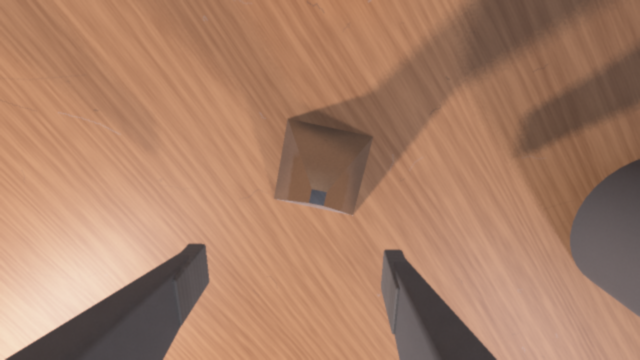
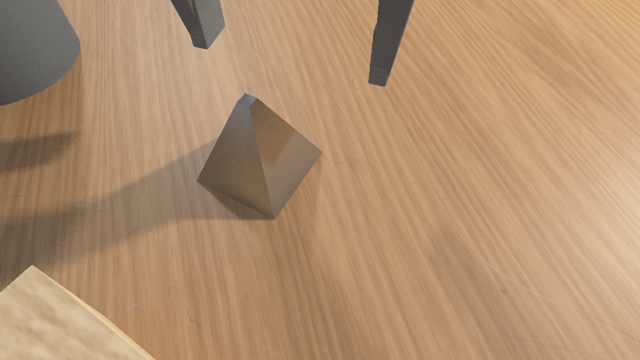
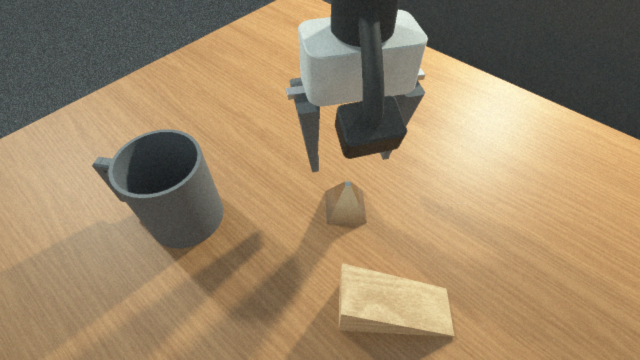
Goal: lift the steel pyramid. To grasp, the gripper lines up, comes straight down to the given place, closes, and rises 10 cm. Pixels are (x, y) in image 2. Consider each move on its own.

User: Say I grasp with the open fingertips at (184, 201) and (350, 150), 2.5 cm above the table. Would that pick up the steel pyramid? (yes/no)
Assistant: no

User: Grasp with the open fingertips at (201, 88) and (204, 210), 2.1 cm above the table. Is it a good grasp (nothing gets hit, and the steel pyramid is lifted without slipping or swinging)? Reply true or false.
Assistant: false
